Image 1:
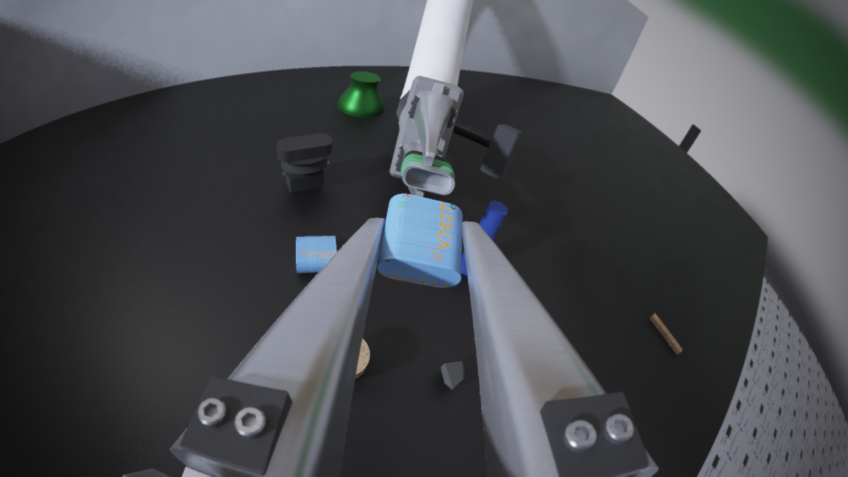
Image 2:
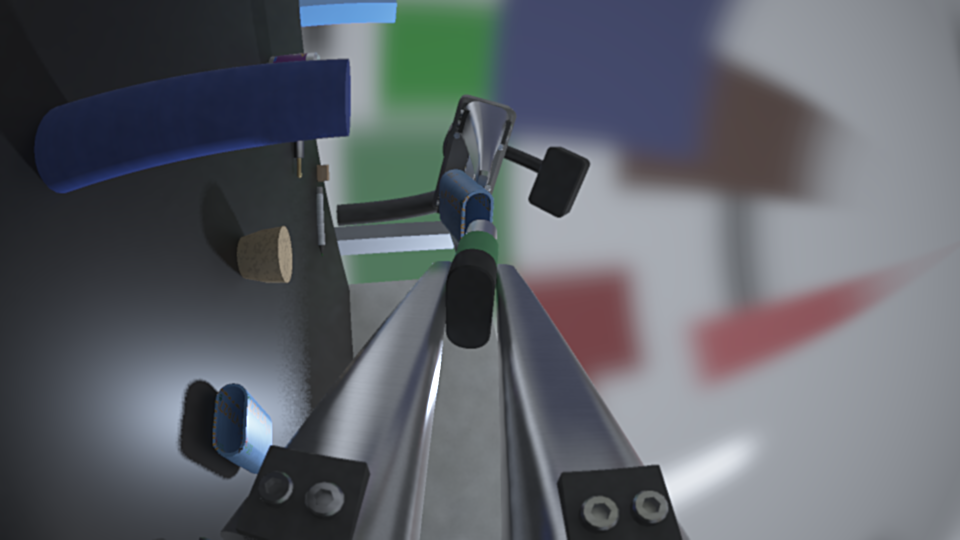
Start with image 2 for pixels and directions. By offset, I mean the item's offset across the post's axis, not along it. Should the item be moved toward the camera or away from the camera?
toward the camera
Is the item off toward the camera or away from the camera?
away from the camera
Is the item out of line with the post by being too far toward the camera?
No
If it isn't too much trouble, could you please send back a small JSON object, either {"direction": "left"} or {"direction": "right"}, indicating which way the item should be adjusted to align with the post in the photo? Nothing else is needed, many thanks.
{"direction": "right"}
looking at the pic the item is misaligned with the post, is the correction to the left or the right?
to the right
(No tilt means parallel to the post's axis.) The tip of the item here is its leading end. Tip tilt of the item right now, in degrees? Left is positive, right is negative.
-29.3°
